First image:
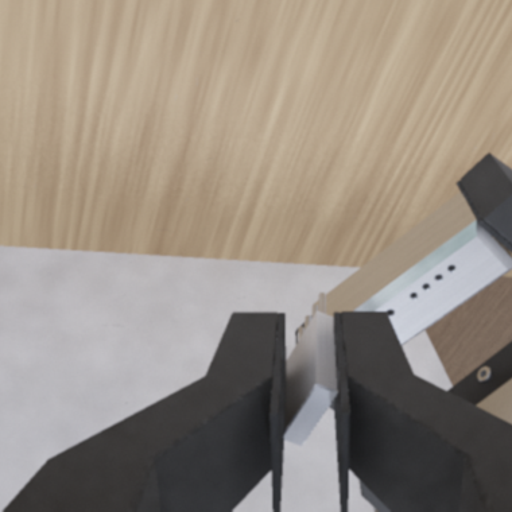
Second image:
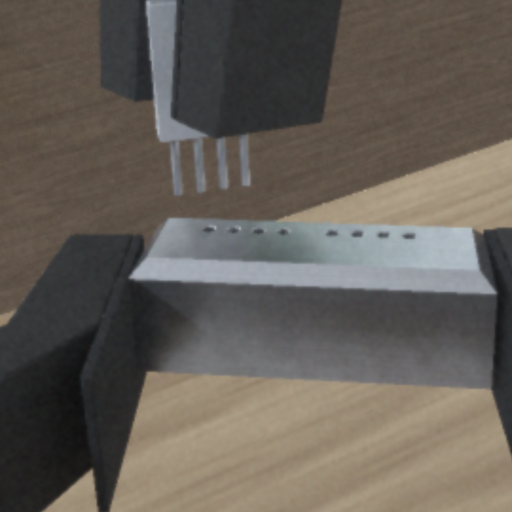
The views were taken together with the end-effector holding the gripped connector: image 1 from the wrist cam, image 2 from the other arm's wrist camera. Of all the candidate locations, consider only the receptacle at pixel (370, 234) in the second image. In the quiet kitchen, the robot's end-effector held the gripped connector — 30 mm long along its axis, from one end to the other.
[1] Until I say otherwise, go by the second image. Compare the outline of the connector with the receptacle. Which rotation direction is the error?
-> Counterclockwise
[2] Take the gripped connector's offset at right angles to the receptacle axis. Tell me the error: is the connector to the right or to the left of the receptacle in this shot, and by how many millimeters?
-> To the left, 22.7 millimeters
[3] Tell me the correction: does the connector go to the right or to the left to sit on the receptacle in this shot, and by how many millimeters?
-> To the right, 22.7 millimeters
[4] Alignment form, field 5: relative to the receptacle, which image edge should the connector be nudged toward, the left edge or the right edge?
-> Right edge
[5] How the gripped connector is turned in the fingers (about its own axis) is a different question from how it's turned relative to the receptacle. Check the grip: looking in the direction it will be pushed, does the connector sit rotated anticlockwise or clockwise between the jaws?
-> It sits rotated clockwise between the jaws.
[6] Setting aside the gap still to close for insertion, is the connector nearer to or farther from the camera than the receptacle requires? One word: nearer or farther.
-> farther
